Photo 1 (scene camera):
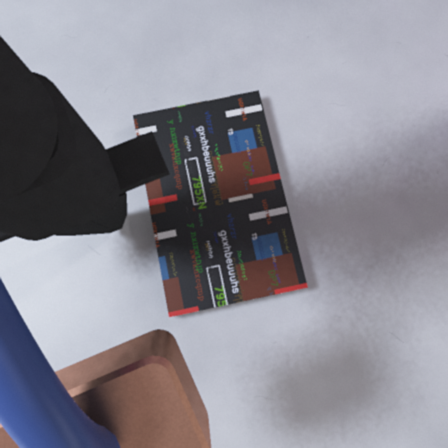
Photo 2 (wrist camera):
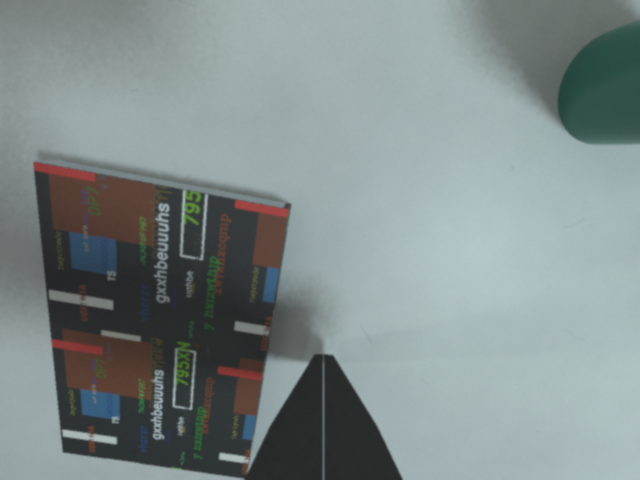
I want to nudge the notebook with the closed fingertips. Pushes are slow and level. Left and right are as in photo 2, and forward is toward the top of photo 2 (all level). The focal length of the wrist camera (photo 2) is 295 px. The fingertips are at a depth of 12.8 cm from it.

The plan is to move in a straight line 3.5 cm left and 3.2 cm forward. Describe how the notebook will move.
It slides, and turns counterclockwise by about 15° (seen from above).
